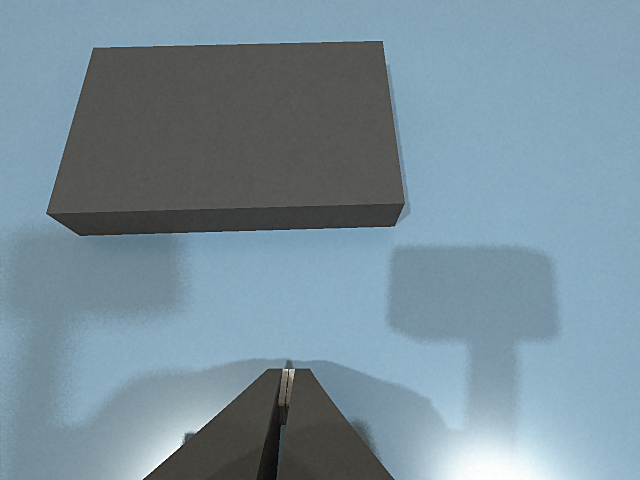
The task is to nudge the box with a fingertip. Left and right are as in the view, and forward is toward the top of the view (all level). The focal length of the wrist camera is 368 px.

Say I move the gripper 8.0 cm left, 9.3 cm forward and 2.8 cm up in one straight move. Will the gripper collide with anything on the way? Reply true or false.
false
